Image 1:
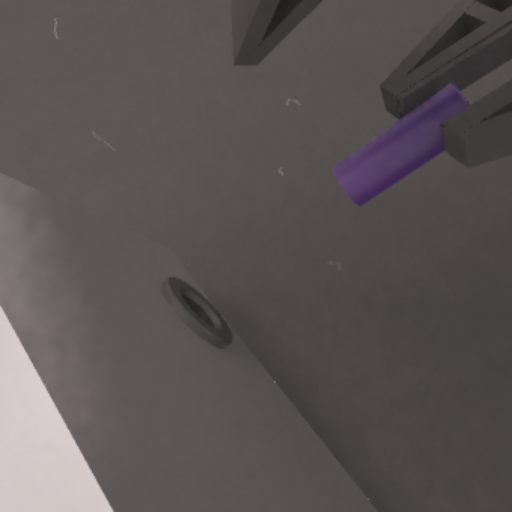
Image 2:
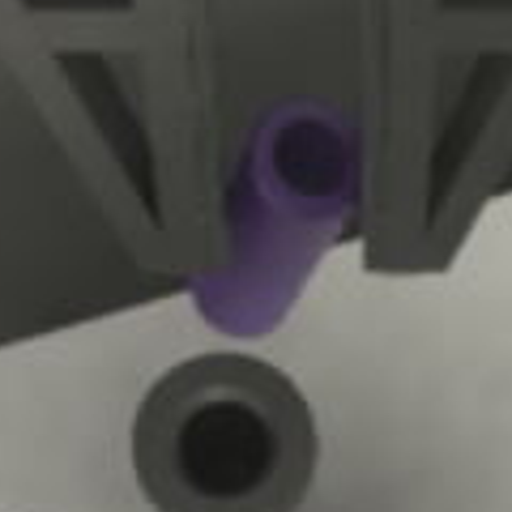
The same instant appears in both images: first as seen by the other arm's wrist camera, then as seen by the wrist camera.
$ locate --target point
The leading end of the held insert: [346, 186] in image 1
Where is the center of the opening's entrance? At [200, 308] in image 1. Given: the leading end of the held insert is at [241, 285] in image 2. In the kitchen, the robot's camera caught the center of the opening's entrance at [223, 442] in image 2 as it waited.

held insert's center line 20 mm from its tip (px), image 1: [453, 112]
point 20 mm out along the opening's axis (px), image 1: [274, 235]
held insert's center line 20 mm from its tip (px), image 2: [301, 173]
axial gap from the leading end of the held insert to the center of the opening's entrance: 34.8 mm
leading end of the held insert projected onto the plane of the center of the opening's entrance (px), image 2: [260, 438]
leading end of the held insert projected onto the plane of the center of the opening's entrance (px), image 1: [209, 320]
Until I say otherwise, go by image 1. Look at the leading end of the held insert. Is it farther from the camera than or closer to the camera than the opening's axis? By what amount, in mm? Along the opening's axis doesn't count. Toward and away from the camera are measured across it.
closer, 2.1 mm
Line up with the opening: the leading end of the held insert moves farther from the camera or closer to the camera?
farther
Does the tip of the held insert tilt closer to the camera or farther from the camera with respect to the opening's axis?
farther
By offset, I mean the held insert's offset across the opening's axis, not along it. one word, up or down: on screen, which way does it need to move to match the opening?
up
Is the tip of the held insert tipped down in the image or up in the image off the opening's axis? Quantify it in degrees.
up, 9.8°
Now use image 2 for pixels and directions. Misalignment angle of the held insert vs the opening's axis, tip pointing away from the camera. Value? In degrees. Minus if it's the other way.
3.7
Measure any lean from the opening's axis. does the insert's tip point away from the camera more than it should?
yes
